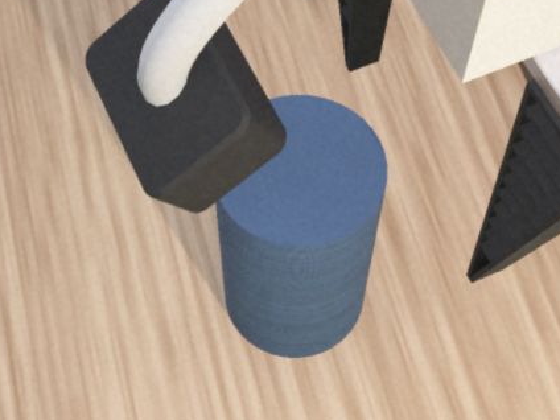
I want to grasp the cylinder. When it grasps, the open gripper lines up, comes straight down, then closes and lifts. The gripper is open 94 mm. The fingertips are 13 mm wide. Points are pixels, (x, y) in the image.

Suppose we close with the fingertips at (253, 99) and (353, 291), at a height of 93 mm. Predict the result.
It's held firmly, and lifts cleanly.
